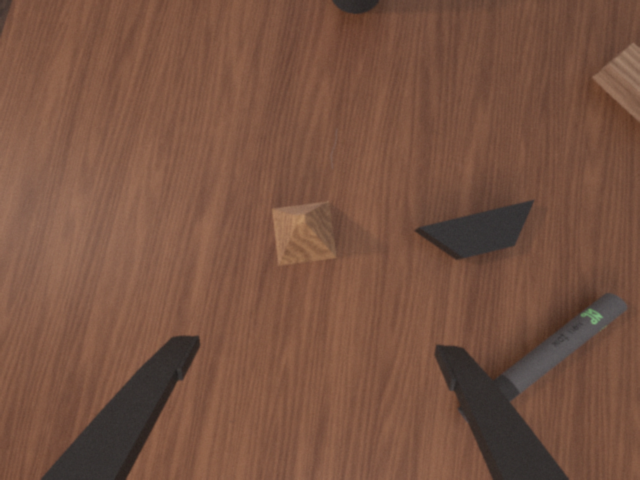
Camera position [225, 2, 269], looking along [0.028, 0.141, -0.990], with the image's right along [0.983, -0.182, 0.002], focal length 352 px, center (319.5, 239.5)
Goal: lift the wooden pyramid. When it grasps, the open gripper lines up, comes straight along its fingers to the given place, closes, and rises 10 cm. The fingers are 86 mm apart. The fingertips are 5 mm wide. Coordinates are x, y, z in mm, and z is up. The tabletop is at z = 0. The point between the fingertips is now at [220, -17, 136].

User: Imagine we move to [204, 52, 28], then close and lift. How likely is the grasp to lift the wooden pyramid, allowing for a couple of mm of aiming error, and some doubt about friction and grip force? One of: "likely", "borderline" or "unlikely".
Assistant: likely

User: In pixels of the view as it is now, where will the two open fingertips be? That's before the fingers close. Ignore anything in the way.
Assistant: [215, 223] and [338, 227]
